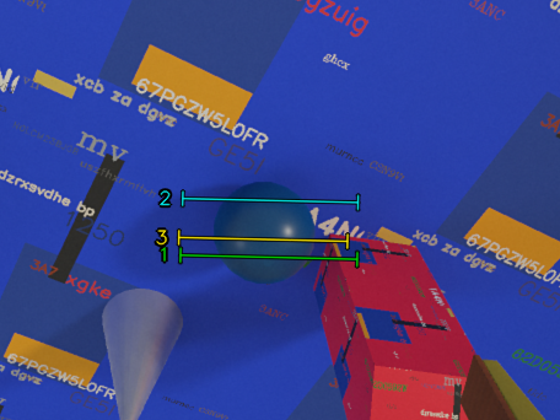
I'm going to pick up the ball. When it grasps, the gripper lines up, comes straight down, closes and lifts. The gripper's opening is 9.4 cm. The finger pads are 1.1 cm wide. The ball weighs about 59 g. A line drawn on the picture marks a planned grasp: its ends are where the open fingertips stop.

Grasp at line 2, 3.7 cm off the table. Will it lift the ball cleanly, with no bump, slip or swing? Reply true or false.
false
